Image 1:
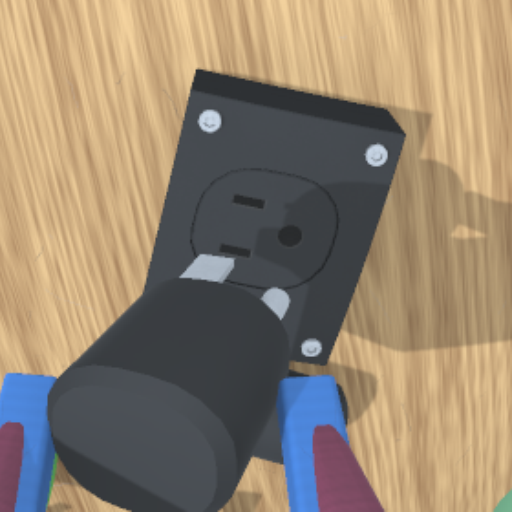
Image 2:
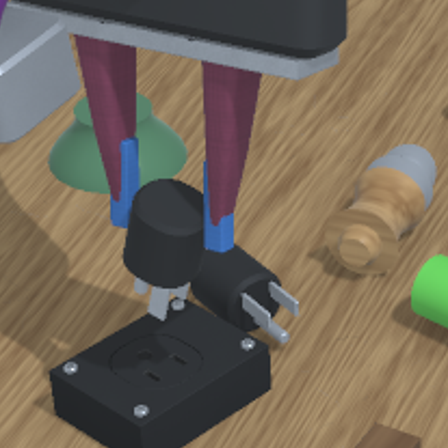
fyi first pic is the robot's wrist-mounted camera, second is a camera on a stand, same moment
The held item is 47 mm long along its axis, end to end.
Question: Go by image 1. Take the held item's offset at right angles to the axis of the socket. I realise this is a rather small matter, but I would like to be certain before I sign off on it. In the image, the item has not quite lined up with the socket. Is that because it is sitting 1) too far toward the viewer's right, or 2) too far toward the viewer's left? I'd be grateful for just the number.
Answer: 2
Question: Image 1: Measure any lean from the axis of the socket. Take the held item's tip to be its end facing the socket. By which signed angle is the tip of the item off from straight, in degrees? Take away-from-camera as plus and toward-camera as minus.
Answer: +4°
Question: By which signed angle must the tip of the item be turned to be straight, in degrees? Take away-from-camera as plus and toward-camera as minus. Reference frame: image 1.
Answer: -4°
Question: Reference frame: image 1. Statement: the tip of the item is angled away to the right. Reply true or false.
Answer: true
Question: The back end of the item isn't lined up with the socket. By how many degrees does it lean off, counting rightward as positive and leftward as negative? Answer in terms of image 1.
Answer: -17°
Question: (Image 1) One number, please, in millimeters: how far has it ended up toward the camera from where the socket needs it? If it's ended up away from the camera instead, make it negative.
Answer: +3.1 mm
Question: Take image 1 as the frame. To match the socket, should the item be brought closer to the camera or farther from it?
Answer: Farther
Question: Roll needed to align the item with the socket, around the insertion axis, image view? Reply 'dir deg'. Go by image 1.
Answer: cw 13
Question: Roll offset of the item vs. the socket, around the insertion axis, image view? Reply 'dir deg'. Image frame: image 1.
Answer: ccw 13
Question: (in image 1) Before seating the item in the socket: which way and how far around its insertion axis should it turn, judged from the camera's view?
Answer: clockwise 13°
